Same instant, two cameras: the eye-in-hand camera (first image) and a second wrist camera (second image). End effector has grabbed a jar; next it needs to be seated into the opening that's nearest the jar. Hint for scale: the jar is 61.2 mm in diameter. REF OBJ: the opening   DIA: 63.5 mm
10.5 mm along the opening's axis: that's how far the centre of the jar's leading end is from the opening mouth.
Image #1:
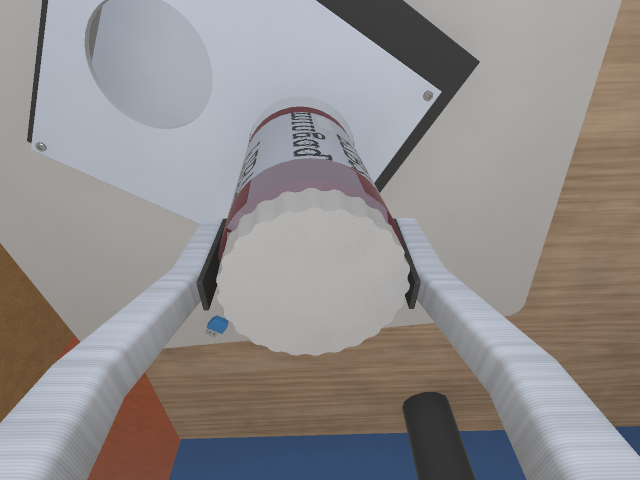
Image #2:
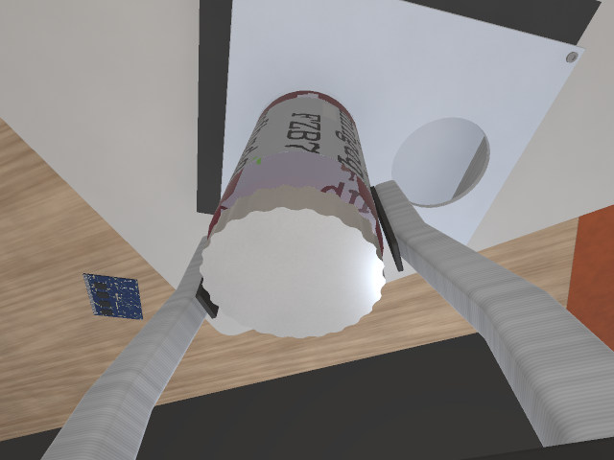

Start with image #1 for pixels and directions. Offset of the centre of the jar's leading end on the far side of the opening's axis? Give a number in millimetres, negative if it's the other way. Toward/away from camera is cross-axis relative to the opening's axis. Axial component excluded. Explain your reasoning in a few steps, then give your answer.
Image #1: leading end at [300, 161], opening at [301, 152]
Image #2: leading end at [306, 144], opening at [305, 140]
Let g be the gap along the axis, d the offset away from image #1's camera, and s the offset to the right in image #1
s ≈ -0.4 mm
In image #1 it looks 5.1 mm out along the axis: 0.35 g + 0.94 d = 5.1
In image #2 it looks 2.0 mm out along the axis: 0.33 g - 0.93 d + 0.18 s = 2.0
Solving: g = 10.5 mm, d = 1.5 mm
=> +1.5

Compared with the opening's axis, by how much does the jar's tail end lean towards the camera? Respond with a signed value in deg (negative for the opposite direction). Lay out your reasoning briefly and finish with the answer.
Leading end at [300, 161]
50 mm back along its center line: [305, 200]
If it were straight, that would be at [297, 202]
The difference has a component of 3.0 px nearer to the camera
At about 1.94 px/mm, that's 3.0 / 1.94 = 1.5 mm
Its tail end leans asin(1.5 / 50) = 2° that way, so its leading end points further from the camera
=> +2

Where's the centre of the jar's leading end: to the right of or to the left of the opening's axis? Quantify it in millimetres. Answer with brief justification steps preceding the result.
Leading end at [300, 161], opening at [301, 152]
Gap along the axis ≈ 10.5 mm
Pushed straight in, it lands at [301, 154]
Its miss has a component of 0.6 px to the left
Scale that way ≈ 1.66 px/mm
Offset = 0.6 / 1.66 = 0.4 mm
=> Left, 0.4 mm

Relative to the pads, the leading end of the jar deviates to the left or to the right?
Left

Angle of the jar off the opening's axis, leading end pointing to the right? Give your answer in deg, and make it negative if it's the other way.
-4

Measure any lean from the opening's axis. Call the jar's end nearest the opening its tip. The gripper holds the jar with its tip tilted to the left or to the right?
The tip is tilted to the left.

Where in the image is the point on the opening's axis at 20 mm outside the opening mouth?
[300, 165]

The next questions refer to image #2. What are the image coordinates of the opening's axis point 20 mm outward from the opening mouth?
[306, 152]

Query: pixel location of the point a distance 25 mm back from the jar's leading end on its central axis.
[304, 162]

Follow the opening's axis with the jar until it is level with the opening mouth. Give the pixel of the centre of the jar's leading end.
[305, 138]
